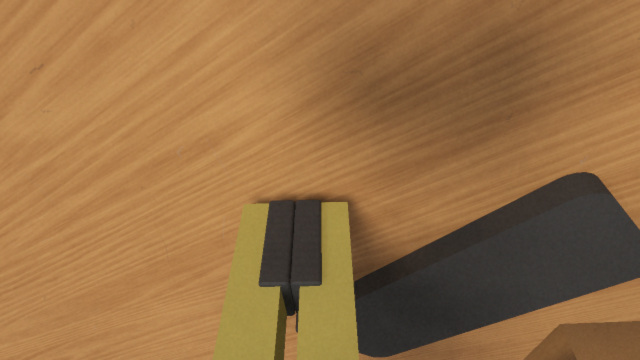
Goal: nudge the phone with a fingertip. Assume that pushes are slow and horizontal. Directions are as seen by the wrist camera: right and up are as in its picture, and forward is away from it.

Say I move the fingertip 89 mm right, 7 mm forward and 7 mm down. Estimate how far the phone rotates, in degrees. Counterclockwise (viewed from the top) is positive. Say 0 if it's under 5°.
-26

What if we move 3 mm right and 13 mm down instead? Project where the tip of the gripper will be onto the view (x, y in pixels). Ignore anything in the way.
(305, 259)
